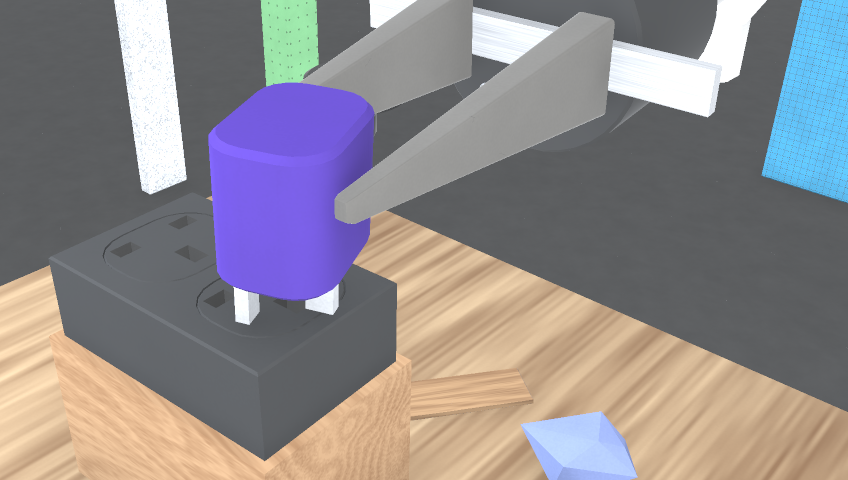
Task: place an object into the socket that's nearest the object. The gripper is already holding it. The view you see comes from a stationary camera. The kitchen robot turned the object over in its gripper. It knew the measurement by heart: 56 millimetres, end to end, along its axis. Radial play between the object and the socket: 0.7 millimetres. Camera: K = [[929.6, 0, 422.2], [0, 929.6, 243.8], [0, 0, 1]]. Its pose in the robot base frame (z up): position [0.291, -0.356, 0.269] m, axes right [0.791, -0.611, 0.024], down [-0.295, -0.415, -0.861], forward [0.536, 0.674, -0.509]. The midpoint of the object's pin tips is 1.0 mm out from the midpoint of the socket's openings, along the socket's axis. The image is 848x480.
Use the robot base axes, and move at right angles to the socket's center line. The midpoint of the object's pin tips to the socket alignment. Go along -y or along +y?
+y
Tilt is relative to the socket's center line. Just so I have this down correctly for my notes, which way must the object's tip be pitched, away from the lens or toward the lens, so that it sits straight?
Toward
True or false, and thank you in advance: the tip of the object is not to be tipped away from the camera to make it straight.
True
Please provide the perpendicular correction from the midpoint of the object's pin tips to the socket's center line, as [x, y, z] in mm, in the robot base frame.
[-2.3, 9.5, 0.0]
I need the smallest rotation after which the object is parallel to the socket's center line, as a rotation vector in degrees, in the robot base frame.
[-3, -1, 0]
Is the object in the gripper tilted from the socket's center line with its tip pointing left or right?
left
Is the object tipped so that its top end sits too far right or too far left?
right
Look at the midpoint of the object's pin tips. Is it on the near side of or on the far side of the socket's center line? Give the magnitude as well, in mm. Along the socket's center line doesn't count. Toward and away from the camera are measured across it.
7.2 mm to the near side
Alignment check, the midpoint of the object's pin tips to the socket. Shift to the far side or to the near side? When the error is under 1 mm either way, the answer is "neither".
far side
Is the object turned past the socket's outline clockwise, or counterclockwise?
counterclockwise
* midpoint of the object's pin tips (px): [296, 303]
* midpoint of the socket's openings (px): [272, 293]
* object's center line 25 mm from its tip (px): [295, 225]
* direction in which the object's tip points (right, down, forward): [-0.06, 0.84, 0.53]
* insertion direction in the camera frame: [-0.02, 0.86, 0.51]
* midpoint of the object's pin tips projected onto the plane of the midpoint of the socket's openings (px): [296, 306]
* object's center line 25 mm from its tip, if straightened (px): [292, 224]
